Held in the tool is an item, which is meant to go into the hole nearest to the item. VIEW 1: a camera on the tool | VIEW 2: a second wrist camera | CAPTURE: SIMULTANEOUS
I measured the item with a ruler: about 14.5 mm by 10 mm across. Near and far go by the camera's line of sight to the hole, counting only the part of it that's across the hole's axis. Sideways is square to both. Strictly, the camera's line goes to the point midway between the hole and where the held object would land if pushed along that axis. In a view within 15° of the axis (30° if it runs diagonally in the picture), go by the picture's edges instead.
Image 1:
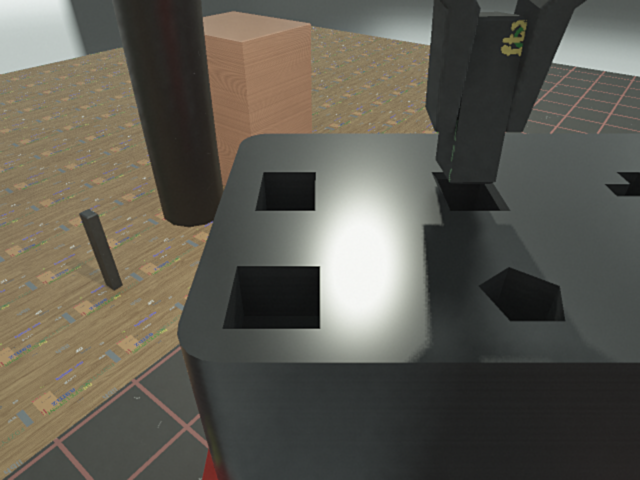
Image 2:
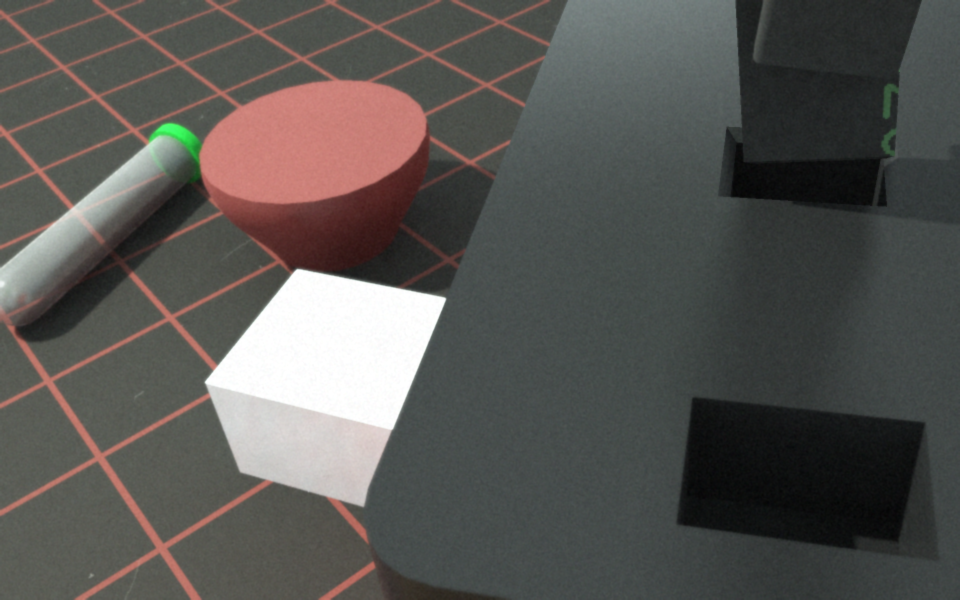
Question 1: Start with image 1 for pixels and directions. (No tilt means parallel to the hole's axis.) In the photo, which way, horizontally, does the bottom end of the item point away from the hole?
Right

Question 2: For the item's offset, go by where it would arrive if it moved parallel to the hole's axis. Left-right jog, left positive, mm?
-2.0 mm

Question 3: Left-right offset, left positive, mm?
2.0 mm

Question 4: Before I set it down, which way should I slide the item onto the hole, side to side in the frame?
Right

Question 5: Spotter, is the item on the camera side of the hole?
Yes

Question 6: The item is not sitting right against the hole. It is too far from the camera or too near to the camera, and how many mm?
Too near to the camera, by 1.1 mm.

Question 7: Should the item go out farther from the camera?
Yes

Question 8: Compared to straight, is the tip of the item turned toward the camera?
Yes

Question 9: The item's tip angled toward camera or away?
toward

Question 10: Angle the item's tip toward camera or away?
away
